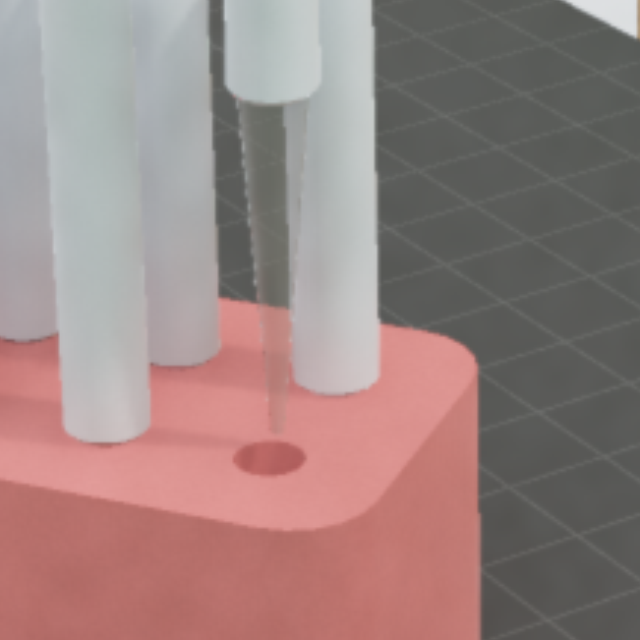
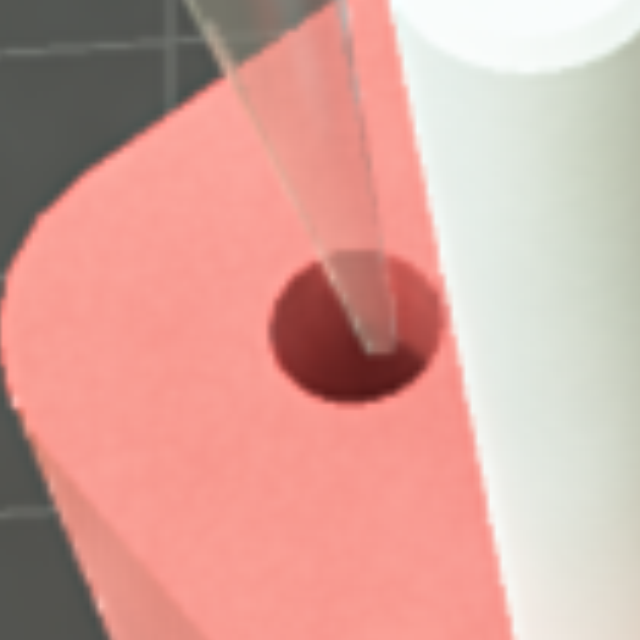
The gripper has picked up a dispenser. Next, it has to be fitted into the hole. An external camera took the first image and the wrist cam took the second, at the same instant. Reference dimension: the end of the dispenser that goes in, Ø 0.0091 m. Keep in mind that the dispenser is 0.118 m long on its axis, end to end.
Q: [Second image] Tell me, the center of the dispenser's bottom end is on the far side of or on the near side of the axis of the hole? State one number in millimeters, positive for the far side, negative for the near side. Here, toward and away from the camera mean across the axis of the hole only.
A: -2.5

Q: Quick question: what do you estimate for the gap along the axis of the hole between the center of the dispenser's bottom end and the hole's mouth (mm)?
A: 2.6

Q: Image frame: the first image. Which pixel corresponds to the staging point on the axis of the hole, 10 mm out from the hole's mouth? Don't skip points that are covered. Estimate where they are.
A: (267, 389)

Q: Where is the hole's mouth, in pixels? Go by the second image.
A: (356, 326)

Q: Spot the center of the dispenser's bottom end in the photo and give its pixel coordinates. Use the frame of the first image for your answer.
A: (277, 431)

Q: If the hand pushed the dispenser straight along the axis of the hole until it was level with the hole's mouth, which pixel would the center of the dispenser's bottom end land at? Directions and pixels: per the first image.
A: (278, 448)

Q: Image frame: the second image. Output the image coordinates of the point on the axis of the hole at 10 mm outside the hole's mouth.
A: (335, 239)

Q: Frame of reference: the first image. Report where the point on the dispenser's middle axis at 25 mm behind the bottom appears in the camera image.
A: (275, 261)

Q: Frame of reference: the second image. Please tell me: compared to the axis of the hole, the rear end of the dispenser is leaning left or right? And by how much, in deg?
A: 2° left

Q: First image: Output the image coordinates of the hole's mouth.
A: (269, 458)

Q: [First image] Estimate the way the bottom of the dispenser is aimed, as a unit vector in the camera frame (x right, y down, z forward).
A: [0.05, 0.89, 0.45]

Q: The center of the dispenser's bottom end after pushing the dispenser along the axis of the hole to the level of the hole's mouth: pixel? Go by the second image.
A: (386, 361)

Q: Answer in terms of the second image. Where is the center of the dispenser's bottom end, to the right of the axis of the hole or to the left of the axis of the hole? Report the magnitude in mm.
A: 1.1 mm right

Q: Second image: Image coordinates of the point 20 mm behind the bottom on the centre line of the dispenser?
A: (322, 157)

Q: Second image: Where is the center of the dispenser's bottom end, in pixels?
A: (381, 339)

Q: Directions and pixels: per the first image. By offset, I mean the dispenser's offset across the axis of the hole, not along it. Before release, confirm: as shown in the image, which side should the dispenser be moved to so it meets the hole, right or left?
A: Left

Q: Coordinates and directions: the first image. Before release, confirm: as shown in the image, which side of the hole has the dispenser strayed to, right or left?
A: Right
